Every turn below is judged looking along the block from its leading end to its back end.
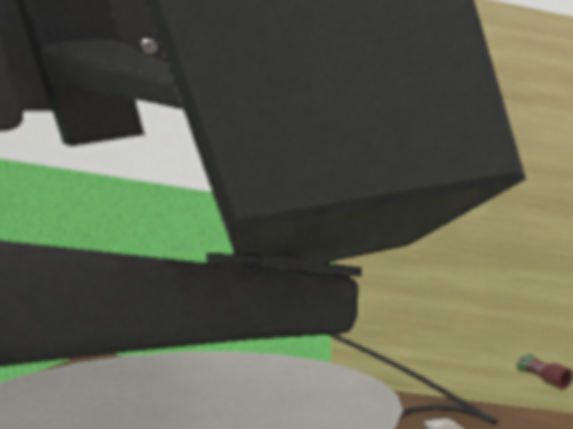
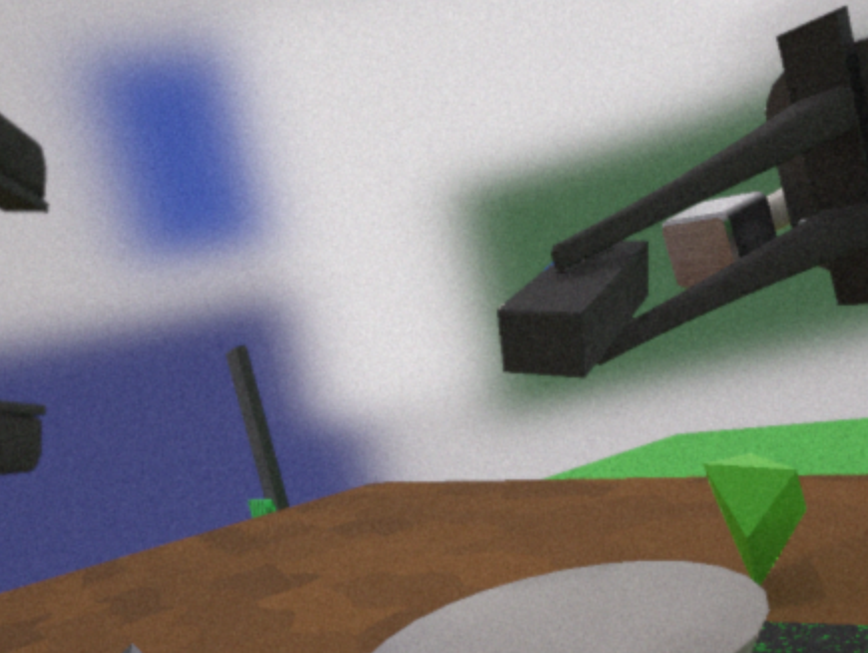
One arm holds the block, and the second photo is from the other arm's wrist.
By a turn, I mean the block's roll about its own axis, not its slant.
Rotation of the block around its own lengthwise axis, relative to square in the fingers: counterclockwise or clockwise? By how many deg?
clockwise, 17 degrees
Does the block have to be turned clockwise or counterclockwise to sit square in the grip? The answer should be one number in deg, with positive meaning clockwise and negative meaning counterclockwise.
-17
